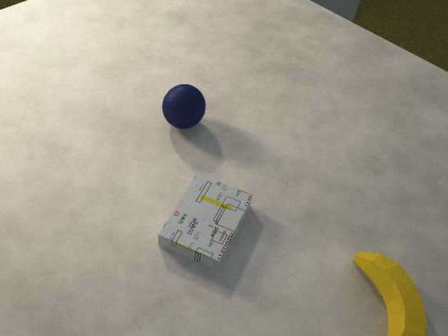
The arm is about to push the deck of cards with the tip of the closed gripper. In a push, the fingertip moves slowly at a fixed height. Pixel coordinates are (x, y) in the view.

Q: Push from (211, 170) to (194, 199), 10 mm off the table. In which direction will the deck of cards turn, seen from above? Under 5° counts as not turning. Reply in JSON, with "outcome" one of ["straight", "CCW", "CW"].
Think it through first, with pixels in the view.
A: In the view, it goes mostly down.
The center of mass is at (206, 219).
The push's line passes left of the center of mass.
Pushing down, left of the center of mass, turns it counterclockwise.
Answer: {"outcome": "CCW"}
